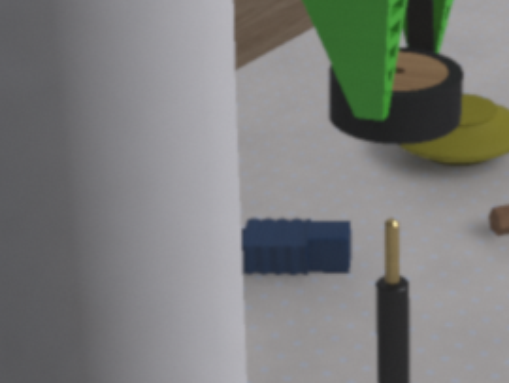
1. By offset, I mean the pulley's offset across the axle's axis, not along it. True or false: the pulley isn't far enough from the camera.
True

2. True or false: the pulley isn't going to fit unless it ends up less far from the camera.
False

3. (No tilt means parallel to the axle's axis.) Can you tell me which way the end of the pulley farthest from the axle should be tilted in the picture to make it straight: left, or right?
Left

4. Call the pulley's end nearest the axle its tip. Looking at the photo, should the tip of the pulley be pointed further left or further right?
It should be pointed further right.

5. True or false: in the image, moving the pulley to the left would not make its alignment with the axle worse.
True
